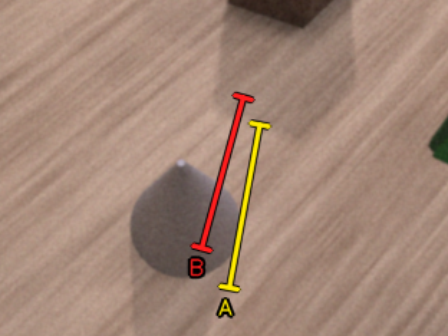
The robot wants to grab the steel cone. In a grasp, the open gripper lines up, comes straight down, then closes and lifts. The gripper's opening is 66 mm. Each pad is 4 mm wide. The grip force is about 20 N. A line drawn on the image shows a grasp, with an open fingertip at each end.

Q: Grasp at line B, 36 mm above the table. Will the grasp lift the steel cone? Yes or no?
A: No
